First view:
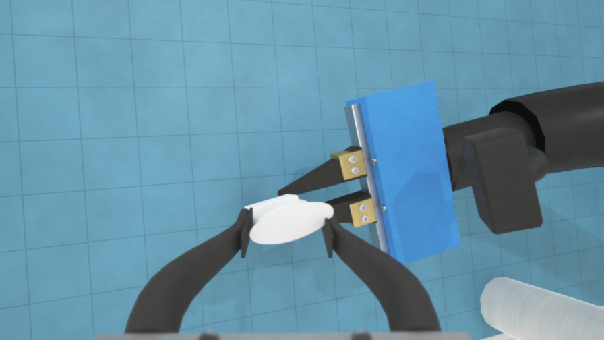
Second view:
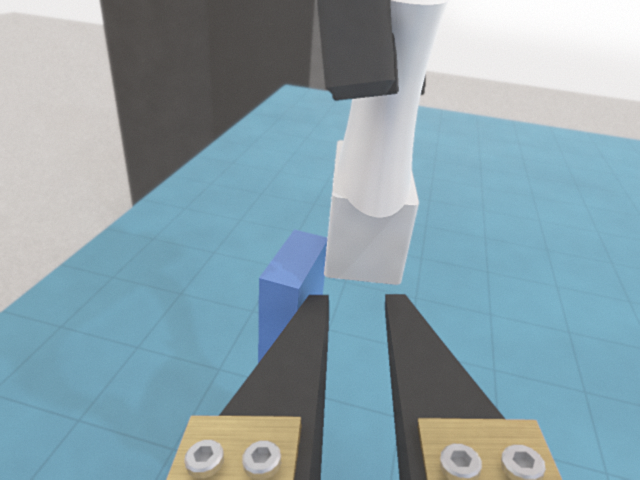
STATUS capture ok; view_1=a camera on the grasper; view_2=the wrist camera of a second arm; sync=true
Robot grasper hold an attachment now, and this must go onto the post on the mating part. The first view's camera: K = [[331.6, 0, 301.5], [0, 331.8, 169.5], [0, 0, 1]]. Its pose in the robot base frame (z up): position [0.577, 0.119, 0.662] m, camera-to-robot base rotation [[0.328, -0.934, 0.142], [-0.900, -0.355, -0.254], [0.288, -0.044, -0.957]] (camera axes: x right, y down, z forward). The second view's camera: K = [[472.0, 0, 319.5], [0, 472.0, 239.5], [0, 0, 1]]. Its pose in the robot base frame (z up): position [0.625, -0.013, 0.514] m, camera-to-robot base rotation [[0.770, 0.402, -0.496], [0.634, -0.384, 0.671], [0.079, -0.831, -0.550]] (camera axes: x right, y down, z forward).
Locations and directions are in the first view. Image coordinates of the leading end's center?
(270, 213)
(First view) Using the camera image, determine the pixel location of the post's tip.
(281, 234)
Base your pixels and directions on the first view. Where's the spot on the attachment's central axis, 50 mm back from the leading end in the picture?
(289, 221)
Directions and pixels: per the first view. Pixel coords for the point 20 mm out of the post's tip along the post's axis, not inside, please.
(288, 238)
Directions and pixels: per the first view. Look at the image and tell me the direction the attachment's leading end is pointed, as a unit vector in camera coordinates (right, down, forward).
[-0.29, 0.04, 0.96]
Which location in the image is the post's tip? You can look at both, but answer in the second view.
(296, 256)
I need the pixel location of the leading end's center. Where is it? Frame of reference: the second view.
(361, 244)
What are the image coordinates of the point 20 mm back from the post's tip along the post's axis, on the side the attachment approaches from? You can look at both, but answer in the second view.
(300, 184)
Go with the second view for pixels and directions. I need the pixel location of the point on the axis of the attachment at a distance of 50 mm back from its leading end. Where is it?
(395, 30)
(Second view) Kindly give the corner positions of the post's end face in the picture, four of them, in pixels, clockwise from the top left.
(294, 229), (328, 237), (298, 288), (258, 277)
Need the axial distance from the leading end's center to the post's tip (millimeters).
3.0 mm
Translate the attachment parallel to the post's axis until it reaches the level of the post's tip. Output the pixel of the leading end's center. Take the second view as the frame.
(360, 253)
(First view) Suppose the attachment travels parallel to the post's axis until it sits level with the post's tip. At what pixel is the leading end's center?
(269, 212)
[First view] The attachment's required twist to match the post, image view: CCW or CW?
CW
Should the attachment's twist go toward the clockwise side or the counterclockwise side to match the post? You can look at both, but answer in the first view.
clockwise
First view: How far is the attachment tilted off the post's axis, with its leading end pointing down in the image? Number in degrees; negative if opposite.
0
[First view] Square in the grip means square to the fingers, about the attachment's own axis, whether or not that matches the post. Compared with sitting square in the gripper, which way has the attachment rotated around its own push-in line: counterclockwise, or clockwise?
It has rotated counterclockwise, by 16 degrees.
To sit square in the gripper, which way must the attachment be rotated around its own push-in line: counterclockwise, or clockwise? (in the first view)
It must be rotated clockwise, by 16 degrees.
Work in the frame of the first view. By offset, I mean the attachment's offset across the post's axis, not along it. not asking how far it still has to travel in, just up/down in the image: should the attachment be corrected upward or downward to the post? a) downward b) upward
a
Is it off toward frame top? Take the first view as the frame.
Yes
